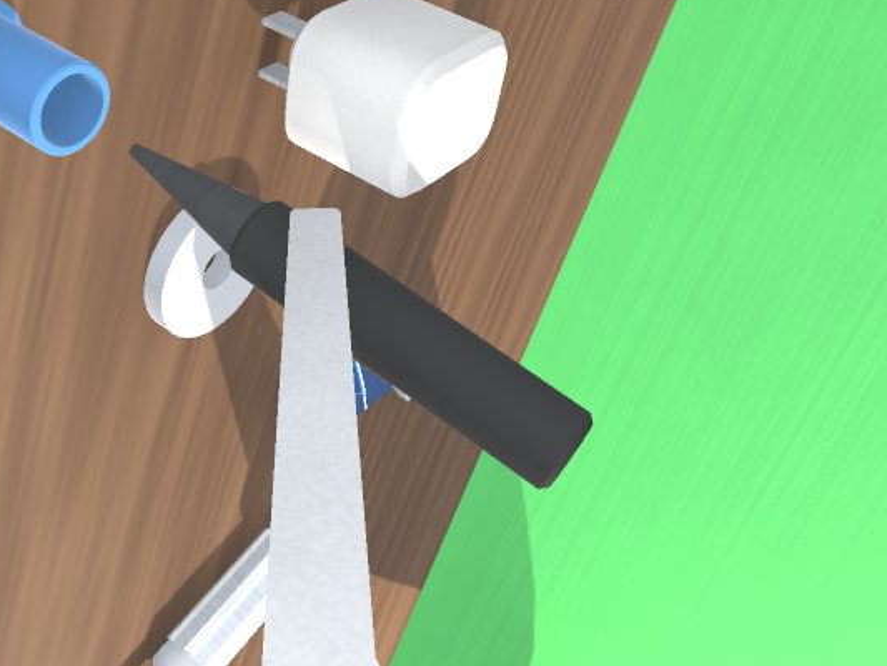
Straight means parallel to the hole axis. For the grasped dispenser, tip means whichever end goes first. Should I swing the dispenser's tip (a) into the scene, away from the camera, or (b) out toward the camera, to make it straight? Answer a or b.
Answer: a
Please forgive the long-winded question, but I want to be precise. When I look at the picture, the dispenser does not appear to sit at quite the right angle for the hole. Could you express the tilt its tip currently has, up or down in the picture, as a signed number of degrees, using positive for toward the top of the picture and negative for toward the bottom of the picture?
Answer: +4°
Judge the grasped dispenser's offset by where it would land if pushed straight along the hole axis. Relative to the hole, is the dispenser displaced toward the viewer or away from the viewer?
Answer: Away from the viewer
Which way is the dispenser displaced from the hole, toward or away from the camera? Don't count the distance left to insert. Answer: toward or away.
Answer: away
